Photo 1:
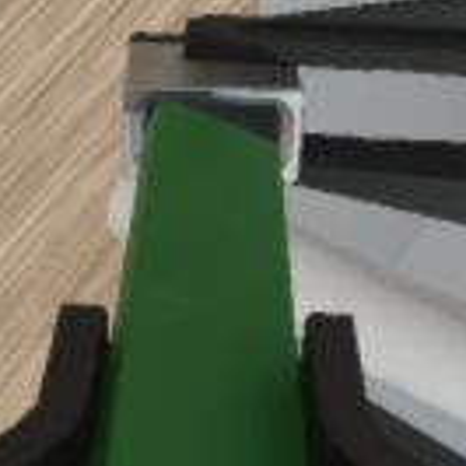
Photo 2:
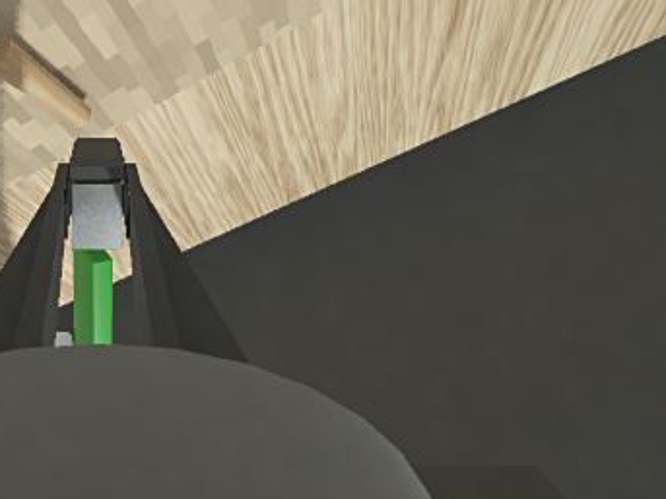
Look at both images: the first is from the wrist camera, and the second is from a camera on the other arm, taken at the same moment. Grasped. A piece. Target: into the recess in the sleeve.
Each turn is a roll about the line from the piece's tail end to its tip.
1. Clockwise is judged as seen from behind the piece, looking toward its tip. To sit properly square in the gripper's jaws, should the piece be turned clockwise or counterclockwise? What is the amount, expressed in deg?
counterclockwise, 21 degrees
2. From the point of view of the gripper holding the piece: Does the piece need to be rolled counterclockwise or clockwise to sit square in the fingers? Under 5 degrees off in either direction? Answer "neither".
counterclockwise
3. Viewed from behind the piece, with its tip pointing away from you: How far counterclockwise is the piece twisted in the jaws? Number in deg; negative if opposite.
-21
